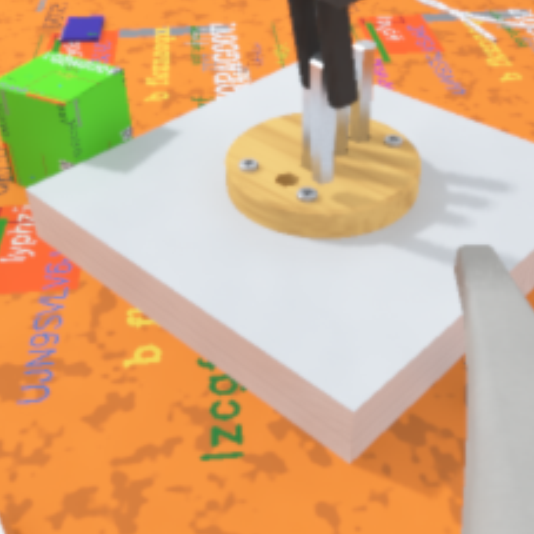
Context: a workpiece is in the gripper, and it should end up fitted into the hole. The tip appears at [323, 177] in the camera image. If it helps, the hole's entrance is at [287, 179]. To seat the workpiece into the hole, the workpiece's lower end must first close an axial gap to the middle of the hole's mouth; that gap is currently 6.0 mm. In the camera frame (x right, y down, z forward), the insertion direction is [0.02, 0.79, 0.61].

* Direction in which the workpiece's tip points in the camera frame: [0.05, 0.67, 0.74]
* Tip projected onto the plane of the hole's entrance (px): [322, 192]

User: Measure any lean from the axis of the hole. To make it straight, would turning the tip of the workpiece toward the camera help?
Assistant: Yes

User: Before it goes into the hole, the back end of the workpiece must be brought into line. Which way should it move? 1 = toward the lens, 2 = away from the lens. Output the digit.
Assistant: 2

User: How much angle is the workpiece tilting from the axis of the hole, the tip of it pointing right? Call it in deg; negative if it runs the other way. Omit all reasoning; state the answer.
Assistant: 1

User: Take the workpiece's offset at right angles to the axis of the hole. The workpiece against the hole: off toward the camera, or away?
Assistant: toward the camera

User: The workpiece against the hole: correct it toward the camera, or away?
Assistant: away

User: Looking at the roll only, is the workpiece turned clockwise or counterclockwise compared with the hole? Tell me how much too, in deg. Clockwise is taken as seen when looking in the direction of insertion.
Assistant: Hard to tell from this view: probably between 23° clockwise and 19° counterclockwise. I'd look again from closer, or from another side.
